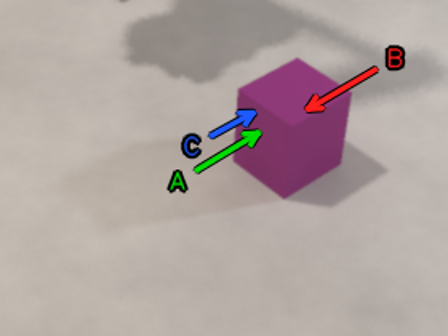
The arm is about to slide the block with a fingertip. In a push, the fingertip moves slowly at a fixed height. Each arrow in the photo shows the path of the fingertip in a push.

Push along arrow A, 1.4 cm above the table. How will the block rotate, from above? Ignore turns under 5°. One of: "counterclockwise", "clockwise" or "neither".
clockwise
